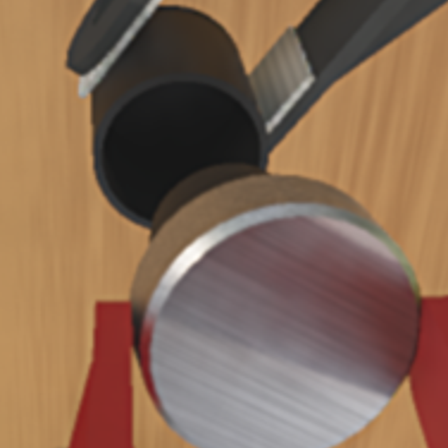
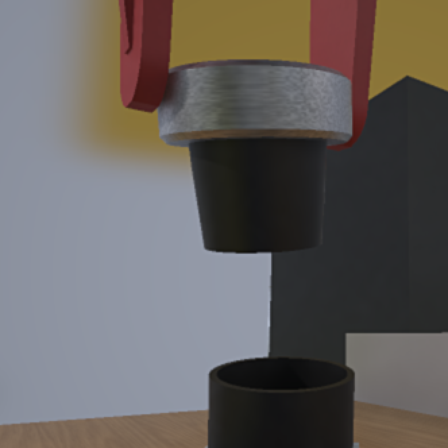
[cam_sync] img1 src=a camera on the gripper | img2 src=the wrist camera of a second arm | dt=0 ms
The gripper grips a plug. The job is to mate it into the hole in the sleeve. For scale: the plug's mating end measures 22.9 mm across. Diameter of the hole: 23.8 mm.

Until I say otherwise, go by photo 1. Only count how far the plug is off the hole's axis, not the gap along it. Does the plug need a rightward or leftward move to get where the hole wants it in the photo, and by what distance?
Leftward, 3.7 mm

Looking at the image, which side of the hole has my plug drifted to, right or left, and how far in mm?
Right, 3.7 mm

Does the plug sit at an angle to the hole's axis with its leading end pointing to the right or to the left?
Left

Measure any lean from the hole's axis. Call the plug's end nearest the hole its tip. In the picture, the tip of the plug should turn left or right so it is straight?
right

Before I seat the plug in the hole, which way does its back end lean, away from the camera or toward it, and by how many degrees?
Toward the camera, by 4 degrees.

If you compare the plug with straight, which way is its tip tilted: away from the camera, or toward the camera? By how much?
Away from the camera, 4 degrees

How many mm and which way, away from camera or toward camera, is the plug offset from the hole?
1.5 mm away from the camera.
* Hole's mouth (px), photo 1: [181, 156]
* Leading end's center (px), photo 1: [226, 238]
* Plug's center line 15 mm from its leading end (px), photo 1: [256, 290]
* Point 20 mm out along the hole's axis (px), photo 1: [194, 222]
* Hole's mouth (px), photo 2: [282, 372]
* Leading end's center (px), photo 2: [263, 244]
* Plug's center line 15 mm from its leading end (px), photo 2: [259, 158]
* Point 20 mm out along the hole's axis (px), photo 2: [285, 262]
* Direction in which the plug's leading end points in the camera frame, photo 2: [0.02, 0.98, 0.18]
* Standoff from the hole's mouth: 23.2 mm
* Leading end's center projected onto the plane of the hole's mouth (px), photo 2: [261, 373]
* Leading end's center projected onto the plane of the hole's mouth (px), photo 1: [207, 159]

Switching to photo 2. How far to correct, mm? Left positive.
-3.8 mm

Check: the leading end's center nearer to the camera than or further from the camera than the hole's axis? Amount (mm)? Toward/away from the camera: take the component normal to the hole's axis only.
Nearer, 1.1 mm
